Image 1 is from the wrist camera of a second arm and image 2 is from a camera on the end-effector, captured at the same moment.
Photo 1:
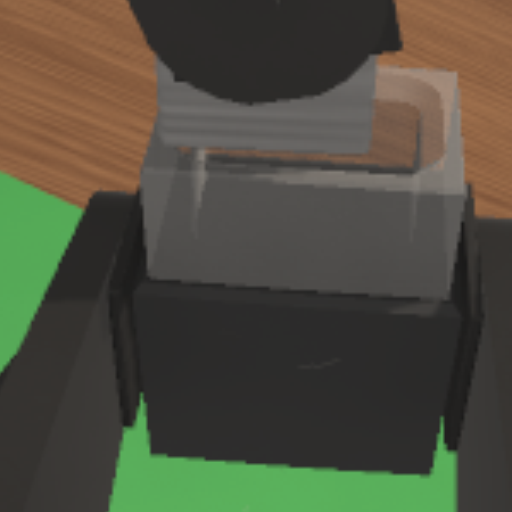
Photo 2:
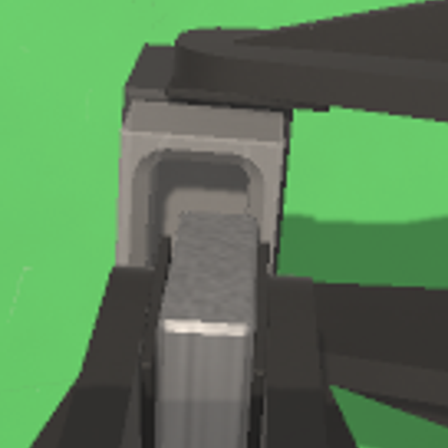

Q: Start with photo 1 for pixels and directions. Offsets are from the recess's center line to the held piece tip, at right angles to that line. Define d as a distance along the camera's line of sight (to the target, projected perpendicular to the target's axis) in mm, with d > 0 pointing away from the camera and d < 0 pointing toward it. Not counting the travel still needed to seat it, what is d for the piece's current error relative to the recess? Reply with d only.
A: -2.8
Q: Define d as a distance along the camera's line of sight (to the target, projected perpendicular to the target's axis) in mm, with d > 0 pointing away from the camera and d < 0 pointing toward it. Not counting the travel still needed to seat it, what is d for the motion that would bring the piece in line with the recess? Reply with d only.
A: 2.8
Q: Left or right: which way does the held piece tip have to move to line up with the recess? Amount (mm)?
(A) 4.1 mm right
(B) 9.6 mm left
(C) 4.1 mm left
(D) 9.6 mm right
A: A
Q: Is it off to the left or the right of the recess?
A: left
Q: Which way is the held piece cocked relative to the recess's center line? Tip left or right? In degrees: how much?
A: 0°
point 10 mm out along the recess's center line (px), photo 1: [313, 29]
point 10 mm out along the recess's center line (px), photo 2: [189, 283]
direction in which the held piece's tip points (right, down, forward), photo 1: [-0.04, 0.77, 0.64]
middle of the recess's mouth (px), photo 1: [309, 115]
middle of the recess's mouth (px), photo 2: [194, 250]
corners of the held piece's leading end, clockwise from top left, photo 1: [179, 97], [360, 105], [360, 156], [168, 146]
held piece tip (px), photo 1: [267, 125]
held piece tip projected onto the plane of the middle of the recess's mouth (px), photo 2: [216, 279]
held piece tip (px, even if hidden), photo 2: [215, 281]
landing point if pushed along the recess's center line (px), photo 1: [267, 131]
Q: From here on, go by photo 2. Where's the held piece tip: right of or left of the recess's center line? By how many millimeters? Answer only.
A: right, 3.2 mm
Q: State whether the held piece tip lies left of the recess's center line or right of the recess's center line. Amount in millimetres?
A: right, 3.2 mm
